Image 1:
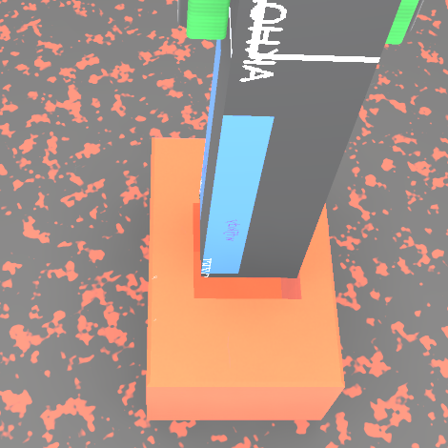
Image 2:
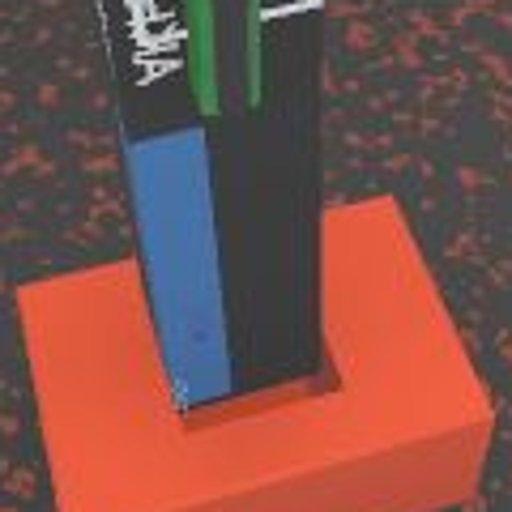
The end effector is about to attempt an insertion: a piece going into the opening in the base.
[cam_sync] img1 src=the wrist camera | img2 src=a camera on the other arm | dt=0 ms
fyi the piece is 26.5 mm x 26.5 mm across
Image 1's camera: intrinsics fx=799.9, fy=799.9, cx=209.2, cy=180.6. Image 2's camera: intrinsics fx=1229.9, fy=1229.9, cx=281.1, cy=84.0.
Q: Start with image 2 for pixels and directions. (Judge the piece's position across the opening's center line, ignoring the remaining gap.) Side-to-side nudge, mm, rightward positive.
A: 2.3 mm
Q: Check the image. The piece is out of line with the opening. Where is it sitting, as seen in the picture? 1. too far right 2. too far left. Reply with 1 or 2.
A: 2
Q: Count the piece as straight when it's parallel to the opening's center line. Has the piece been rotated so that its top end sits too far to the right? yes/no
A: no
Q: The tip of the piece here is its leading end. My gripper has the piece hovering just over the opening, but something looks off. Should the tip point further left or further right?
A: Further left.
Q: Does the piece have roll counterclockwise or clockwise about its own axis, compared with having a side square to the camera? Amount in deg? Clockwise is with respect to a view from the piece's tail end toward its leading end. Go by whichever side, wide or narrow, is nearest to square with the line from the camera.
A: Counterclockwise, 10.7°
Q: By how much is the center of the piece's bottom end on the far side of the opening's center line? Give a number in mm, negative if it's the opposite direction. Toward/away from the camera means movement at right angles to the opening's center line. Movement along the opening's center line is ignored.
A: -0.6
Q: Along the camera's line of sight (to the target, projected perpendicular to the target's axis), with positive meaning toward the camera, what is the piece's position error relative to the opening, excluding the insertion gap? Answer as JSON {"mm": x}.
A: {"mm": 0.6}
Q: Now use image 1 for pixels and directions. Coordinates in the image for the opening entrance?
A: (245, 249)
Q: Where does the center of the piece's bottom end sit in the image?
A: (246, 234)
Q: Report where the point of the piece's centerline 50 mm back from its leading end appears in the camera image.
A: (270, 131)
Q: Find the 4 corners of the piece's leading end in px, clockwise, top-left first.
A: (199, 193), (289, 195), (296, 278), (200, 277)
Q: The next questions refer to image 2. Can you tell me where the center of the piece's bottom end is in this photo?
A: (229, 331)
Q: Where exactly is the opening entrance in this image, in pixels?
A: (242, 341)
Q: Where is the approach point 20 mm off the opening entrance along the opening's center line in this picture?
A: (240, 280)
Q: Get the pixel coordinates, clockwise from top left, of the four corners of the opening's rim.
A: (145, 295), (294, 257), (344, 389), (184, 434)
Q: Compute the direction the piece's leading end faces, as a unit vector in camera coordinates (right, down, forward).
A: [0.02, 0.68, 0.73]
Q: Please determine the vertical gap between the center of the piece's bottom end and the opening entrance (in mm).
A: 4.7 mm
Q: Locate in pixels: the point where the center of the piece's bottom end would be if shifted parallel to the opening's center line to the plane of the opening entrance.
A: (230, 344)
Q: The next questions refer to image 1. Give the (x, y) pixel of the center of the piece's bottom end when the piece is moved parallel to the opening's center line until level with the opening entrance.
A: (245, 242)
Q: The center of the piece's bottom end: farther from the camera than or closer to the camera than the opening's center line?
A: Farther
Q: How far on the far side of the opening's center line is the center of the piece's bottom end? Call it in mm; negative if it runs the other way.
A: 2.3
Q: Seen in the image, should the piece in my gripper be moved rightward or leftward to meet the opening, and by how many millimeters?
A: Rightward, 0.6 mm
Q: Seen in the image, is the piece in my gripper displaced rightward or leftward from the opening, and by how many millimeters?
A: Leftward, 0.6 mm
